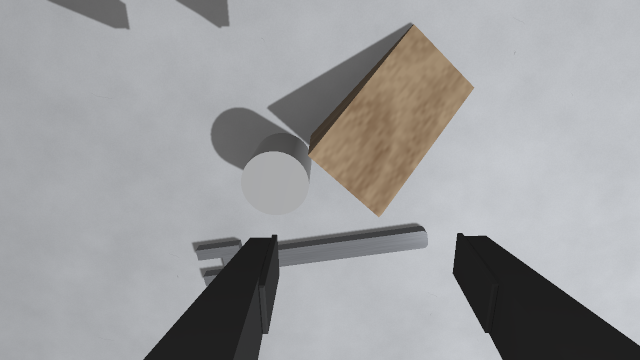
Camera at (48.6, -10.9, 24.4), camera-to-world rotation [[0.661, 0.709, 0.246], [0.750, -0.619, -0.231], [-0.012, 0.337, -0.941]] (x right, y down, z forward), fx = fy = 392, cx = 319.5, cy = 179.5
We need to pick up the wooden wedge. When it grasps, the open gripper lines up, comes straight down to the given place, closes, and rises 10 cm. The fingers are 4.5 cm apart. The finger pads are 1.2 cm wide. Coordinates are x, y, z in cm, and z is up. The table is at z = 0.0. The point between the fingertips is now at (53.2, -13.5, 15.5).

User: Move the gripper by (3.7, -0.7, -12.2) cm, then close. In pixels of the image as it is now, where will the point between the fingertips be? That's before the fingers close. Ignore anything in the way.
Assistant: (376, 194)

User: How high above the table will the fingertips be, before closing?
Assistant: 3.4 cm

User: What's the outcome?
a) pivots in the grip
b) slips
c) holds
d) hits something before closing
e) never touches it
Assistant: b

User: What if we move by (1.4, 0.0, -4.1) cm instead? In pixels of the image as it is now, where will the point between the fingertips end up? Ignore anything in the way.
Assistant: (380, 222)

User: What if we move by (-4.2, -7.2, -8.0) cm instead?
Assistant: (170, 194)
